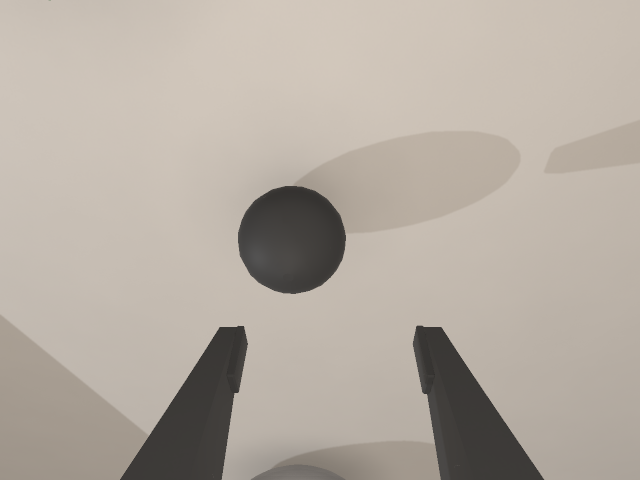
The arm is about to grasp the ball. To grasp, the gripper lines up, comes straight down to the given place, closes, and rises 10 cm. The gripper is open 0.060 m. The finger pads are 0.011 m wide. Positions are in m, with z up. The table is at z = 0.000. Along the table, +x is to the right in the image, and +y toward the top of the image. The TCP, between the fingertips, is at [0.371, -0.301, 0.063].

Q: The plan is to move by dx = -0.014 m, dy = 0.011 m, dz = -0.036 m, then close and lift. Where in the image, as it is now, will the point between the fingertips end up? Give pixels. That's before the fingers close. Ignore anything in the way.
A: [294, 244]

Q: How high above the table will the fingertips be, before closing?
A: 0.027 m

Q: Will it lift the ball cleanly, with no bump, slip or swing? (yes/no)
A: yes
